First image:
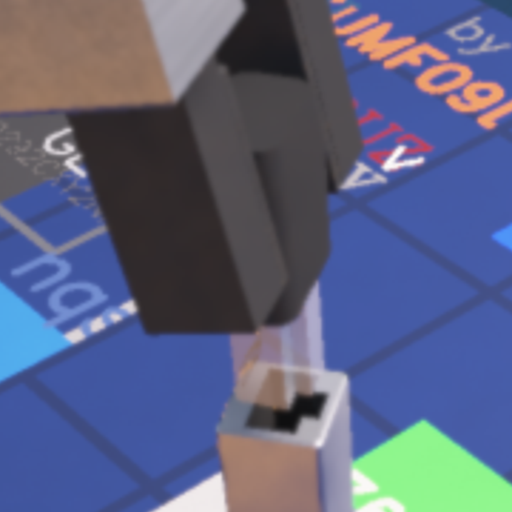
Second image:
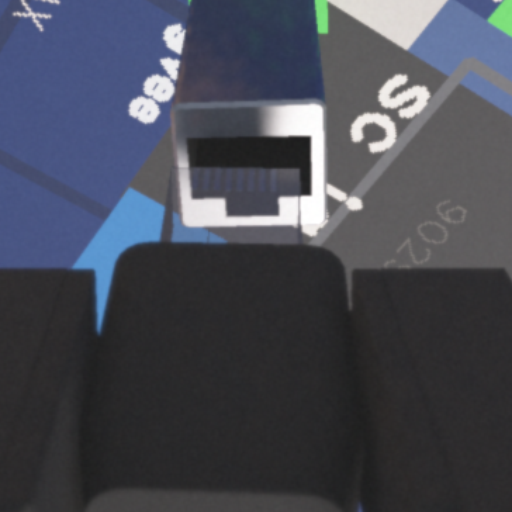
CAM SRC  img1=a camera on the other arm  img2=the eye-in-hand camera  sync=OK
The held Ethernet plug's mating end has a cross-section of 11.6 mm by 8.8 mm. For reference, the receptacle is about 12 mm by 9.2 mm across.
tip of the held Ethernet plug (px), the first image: [277, 377]
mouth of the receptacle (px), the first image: [282, 400]
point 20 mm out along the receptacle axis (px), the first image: [271, 275]
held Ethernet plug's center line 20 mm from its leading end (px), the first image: [265, 247]
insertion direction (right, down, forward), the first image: [0.01, 0.70, 0.72]
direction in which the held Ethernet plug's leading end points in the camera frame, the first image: [0.01, 0.70, 0.72]
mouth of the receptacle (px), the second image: [250, 167]
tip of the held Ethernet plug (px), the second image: [235, 197]
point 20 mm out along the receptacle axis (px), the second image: [246, 299]
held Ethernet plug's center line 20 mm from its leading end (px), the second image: [227, 342]
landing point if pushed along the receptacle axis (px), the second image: [236, 168]
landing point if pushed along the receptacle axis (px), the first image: [279, 407]
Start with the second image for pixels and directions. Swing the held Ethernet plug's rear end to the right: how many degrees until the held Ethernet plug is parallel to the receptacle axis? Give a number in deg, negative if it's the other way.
0.0
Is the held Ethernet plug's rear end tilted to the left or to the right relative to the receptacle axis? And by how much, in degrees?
0.0°
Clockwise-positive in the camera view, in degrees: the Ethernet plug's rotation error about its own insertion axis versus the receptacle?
2.8°
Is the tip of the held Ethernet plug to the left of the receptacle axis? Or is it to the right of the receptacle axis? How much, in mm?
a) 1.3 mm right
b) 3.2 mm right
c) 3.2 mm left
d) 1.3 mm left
d
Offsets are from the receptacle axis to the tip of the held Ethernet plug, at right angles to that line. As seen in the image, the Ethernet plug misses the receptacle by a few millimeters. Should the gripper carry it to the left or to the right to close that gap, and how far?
To the right, 1.3 mm
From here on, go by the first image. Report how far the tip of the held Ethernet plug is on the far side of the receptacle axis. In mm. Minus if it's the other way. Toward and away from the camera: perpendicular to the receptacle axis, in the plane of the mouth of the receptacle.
-1.3
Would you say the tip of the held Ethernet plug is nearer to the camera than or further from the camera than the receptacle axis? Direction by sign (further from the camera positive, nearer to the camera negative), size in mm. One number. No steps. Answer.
-1.3
